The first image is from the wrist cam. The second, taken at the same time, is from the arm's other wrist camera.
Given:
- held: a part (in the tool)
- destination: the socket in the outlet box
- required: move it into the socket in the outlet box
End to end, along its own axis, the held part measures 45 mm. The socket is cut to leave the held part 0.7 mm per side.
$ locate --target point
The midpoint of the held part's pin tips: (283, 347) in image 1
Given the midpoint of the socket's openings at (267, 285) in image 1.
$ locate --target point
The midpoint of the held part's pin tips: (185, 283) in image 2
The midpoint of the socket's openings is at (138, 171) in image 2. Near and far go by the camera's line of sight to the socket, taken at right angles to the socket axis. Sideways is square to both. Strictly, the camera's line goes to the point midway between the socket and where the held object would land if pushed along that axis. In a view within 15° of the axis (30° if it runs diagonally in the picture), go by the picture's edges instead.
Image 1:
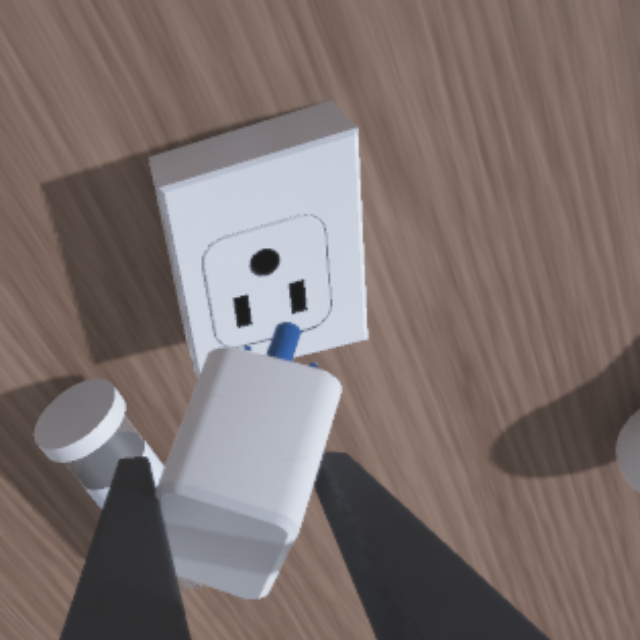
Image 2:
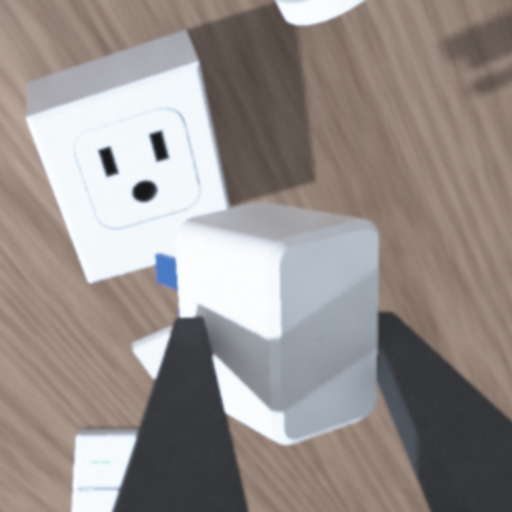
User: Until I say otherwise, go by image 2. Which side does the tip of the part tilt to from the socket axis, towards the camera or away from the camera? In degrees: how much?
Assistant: 19 degrees away

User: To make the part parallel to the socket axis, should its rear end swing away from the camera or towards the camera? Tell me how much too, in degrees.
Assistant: 19 degrees away

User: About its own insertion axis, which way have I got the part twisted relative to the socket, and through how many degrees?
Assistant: Clockwise, through 16 degrees.

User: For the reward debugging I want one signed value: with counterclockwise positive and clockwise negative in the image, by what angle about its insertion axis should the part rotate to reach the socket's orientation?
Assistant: 16°

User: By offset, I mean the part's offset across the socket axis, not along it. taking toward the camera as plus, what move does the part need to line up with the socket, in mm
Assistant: +7.3 mm

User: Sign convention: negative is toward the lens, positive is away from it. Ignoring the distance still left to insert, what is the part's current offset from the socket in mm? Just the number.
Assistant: 7.3

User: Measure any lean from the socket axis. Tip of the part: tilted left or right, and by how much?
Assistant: Left by 28°
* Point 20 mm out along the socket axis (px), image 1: (288, 328)
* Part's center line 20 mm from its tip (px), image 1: (254, 431)
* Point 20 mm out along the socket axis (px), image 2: (148, 216)
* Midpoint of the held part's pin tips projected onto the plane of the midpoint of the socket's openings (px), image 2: (162, 192)
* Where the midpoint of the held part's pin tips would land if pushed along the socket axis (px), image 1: (244, 261)
